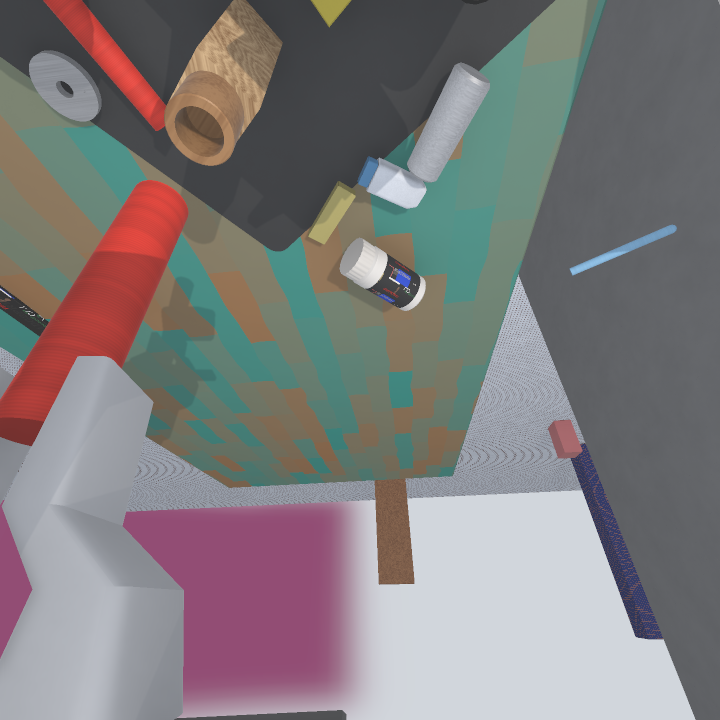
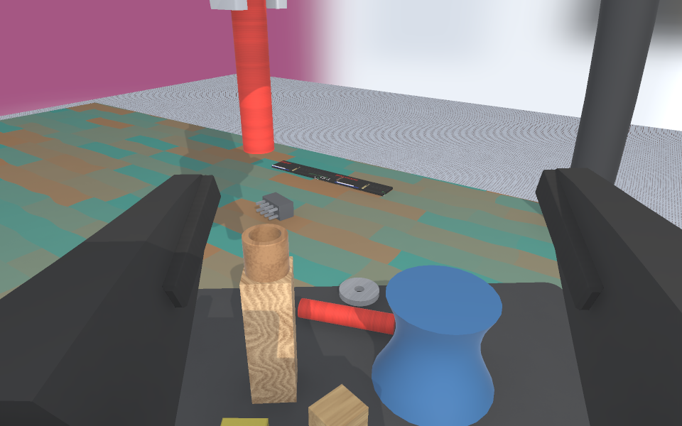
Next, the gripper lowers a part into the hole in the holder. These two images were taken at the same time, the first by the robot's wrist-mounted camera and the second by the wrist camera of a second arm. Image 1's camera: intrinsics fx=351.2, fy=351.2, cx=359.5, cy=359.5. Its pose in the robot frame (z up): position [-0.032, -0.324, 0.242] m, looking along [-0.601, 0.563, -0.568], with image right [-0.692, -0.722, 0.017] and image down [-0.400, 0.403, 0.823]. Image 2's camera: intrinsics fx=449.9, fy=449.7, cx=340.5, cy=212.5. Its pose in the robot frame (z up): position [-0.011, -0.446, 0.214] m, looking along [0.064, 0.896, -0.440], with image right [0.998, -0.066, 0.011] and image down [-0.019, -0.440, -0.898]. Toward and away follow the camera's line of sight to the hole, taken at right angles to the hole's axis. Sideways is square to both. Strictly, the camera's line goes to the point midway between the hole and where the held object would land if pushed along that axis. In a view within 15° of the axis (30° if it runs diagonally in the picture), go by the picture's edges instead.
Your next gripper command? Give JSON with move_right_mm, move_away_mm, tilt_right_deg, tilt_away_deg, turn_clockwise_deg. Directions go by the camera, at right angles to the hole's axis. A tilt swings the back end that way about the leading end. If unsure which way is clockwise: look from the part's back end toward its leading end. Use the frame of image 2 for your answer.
{"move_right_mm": -0.1, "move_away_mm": -0.1, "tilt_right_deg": 0, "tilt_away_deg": 0, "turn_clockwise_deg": 0}
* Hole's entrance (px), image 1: (199, 132)
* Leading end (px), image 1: (161, 204)
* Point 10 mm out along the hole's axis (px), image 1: (192, 146)
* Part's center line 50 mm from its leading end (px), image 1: (86, 346)
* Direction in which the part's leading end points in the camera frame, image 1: [-0.02, -0.82, 0.57]
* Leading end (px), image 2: (259, 149)
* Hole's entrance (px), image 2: (264, 234)
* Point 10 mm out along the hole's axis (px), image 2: (263, 216)
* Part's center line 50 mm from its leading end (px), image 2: (250, 32)
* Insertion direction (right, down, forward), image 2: [-0.01, 0.90, 0.44]
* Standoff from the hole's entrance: 44 mm
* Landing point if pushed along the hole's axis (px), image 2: (265, 233)
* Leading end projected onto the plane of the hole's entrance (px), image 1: (199, 132)
